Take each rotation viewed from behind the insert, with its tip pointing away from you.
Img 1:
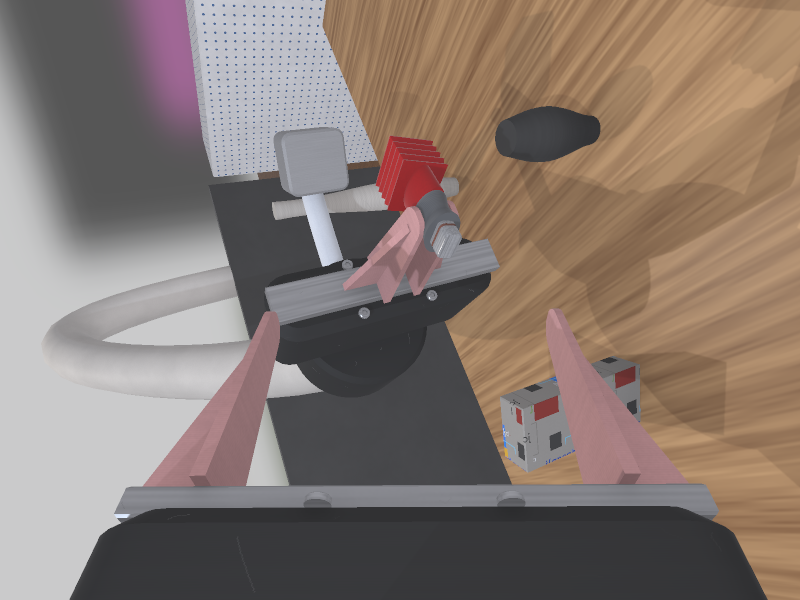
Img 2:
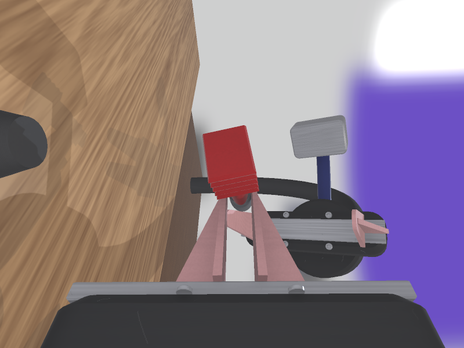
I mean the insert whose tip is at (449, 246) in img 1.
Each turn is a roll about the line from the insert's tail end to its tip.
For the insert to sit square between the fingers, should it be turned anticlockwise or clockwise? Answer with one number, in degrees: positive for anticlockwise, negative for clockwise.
-9
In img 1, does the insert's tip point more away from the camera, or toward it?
Toward
